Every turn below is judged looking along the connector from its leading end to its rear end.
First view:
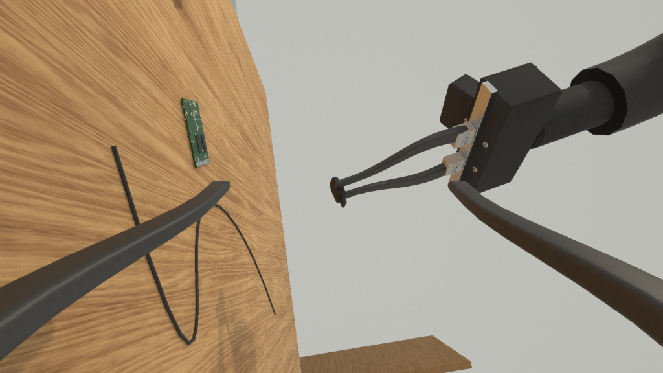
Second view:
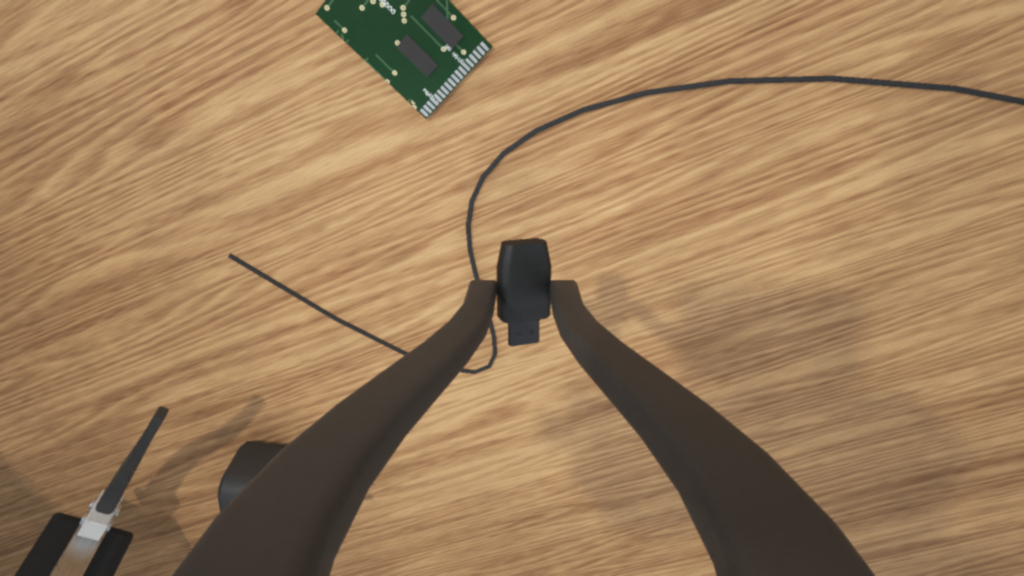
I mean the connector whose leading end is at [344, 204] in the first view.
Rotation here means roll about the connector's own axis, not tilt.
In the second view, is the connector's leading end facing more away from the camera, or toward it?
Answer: away

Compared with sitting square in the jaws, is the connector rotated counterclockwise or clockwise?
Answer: clockwise
